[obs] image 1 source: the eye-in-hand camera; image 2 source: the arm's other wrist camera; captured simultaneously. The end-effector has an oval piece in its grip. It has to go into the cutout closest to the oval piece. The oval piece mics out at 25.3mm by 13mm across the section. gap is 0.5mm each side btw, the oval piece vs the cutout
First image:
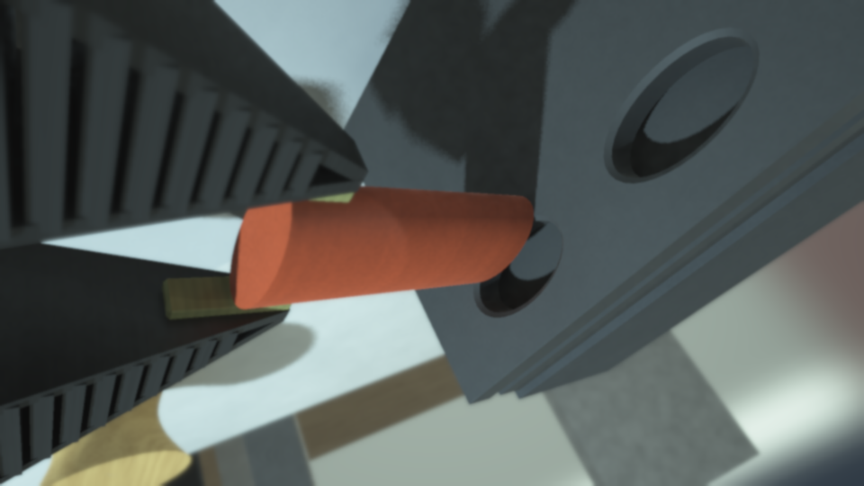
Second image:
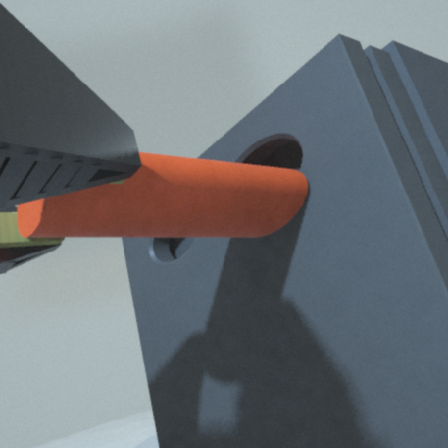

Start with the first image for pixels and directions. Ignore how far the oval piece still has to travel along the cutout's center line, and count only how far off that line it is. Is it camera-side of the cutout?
No.
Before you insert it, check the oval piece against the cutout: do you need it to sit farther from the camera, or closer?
Closer
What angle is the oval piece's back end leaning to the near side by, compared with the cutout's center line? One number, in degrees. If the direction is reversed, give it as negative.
3
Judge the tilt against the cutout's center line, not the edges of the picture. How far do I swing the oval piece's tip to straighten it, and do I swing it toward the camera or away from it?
3°, toward the camera
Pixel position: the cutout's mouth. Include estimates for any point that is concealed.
[514, 268]
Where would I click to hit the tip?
[493, 241]
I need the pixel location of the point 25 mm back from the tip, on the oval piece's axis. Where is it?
[404, 243]
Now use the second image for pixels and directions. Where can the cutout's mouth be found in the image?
[259, 175]
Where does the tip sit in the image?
[268, 204]
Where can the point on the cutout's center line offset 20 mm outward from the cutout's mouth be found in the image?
[191, 170]
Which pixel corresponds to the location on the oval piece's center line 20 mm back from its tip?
[196, 200]
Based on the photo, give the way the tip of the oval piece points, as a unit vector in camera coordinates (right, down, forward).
[0.84, 0.05, 0.54]
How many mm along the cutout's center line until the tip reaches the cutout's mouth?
0.6 mm
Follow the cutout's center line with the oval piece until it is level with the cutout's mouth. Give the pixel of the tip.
[270, 204]
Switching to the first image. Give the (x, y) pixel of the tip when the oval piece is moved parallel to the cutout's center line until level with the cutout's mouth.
[495, 241]
